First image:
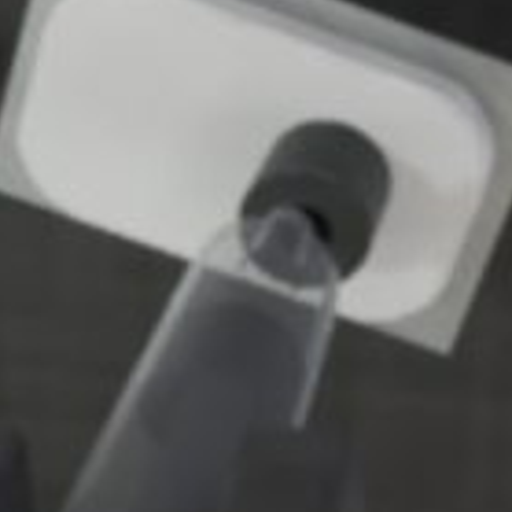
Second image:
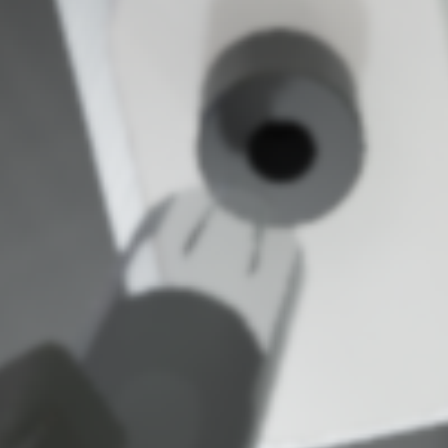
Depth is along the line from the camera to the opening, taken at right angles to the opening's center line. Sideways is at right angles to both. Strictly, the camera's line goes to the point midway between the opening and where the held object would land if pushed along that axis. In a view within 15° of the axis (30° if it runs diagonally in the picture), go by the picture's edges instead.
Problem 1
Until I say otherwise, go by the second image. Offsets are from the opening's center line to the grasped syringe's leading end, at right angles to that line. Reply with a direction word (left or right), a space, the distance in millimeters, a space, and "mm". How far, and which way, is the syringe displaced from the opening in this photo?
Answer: left 3 mm
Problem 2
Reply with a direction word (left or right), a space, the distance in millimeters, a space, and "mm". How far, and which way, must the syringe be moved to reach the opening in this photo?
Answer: right 3 mm
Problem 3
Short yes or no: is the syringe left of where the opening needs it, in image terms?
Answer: Yes
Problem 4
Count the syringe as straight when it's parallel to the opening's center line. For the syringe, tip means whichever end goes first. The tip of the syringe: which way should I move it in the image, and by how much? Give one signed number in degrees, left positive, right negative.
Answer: 8°
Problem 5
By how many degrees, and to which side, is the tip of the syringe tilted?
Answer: 8° to the right
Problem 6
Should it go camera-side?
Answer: Yes.
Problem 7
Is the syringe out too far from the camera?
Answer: Yes
